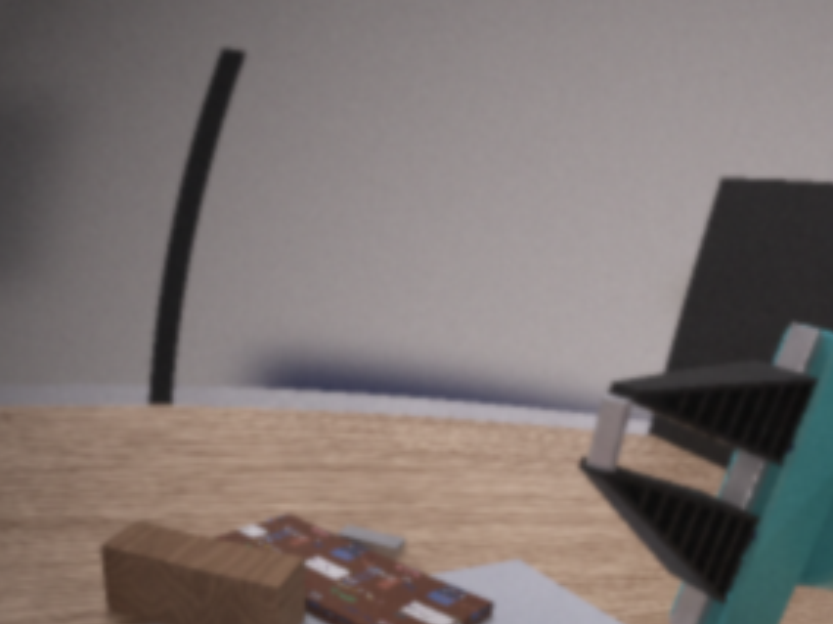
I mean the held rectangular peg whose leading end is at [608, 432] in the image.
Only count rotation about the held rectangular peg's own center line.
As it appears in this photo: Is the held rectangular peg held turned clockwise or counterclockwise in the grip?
Counterclockwise

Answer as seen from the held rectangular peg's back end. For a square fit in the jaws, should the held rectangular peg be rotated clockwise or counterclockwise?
Counterclockwise
